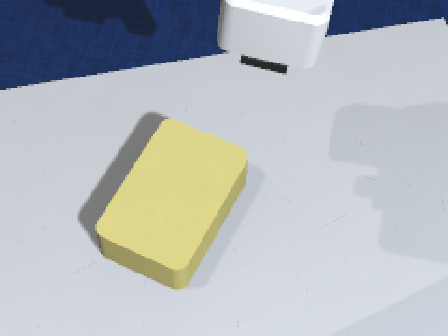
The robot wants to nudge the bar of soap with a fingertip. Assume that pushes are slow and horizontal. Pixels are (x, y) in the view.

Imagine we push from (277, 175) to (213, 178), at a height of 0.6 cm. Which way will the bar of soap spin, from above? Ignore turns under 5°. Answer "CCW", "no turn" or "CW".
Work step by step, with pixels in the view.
In the view, it goes mostly left.
The center of mass is at (174, 202). Projected to the push's height, it's at (174, 208).
The push's line passes above the center of mass.
Pushing left, above the center of mass, turns it counterclockwise.
Answer: CCW
